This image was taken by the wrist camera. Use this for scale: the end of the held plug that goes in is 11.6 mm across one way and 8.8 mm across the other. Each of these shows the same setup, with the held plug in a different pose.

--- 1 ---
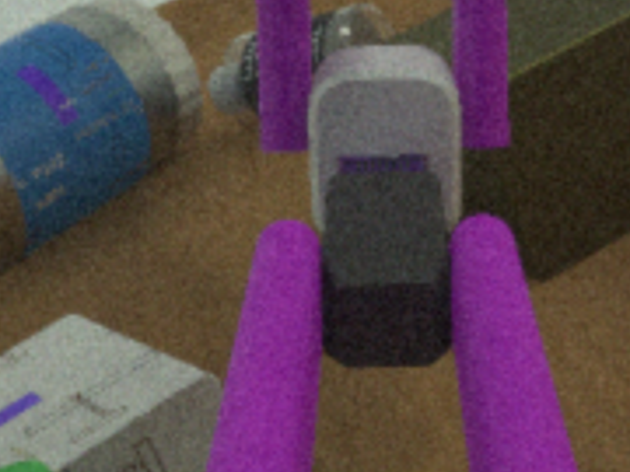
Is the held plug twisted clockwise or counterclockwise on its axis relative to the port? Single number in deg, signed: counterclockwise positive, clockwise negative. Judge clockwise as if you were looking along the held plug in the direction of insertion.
0
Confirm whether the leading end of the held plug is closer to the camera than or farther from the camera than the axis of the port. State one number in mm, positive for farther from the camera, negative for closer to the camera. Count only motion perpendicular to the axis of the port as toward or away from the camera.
0.0
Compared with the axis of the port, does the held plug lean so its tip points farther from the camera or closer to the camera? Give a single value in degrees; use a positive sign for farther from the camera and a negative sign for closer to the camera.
0

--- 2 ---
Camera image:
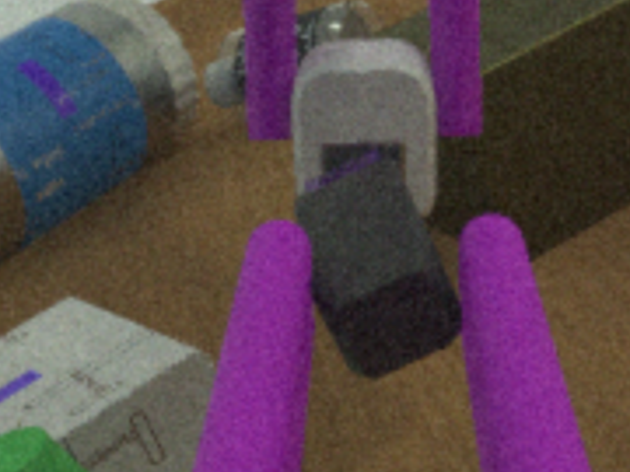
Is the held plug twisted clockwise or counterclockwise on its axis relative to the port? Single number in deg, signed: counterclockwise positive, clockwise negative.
+22
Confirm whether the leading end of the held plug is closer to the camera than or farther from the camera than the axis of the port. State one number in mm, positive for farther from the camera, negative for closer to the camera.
-1.8
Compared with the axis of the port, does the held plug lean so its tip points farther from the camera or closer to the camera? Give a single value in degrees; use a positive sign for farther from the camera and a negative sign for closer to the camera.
+1

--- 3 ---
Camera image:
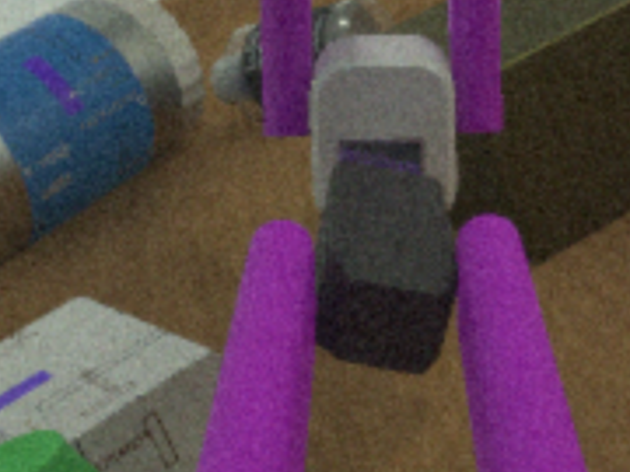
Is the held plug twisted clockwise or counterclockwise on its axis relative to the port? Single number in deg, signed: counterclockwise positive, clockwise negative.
-14
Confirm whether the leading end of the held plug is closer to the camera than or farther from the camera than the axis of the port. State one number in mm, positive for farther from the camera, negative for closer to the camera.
-1.5
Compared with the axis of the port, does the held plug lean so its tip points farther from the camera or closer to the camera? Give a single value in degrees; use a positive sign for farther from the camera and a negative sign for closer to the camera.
-1

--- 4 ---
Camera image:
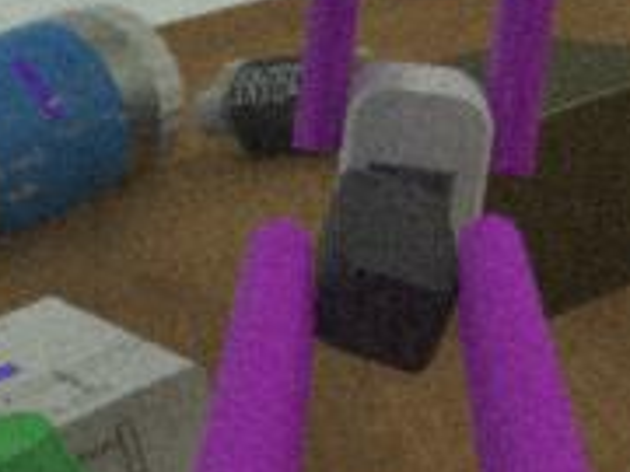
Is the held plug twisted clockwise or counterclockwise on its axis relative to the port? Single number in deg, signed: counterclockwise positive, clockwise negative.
-12
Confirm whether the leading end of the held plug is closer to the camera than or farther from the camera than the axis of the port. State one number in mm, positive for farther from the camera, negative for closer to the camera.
-1.1
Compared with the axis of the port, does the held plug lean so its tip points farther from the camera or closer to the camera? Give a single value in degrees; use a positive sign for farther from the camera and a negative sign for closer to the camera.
0

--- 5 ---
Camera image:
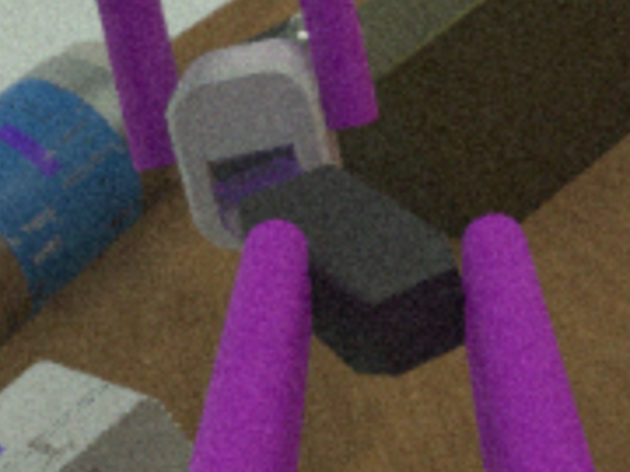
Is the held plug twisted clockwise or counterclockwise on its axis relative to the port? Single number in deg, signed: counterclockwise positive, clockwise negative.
0
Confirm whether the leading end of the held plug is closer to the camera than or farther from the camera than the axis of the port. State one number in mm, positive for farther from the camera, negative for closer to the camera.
-0.1

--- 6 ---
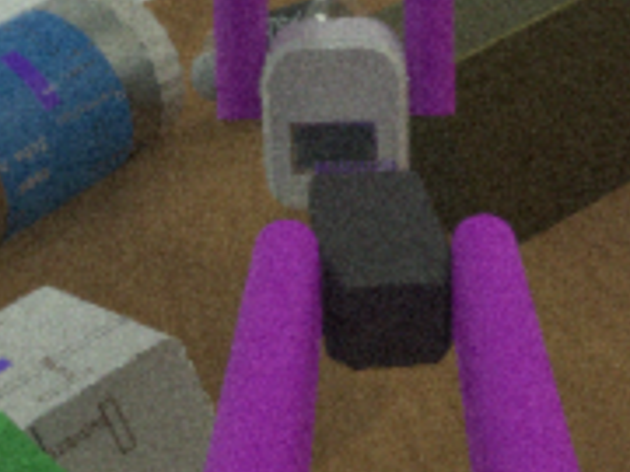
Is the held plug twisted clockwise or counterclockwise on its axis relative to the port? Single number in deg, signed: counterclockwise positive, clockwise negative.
0
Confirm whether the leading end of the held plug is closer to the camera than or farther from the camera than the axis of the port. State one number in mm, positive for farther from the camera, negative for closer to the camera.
+1.9

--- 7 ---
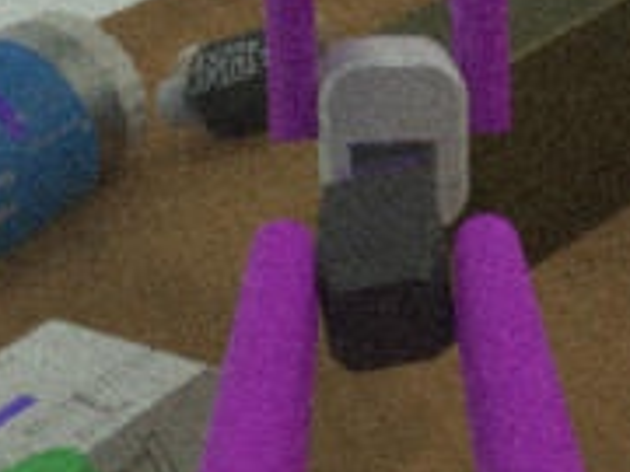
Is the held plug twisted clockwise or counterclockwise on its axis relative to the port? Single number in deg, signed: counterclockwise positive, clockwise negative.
+10
